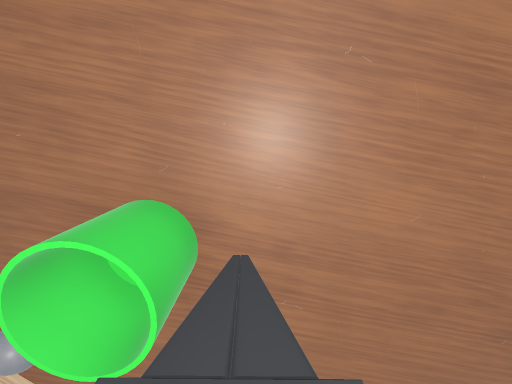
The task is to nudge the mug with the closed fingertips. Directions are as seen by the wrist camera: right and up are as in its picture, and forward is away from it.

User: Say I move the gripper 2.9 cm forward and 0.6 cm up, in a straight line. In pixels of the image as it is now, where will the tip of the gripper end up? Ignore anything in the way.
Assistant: (244, 243)

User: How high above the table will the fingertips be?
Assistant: 4.1 cm

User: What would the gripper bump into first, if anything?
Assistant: Nothing

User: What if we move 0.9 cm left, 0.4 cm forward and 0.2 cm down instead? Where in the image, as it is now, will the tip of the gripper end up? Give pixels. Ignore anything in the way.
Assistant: (227, 265)
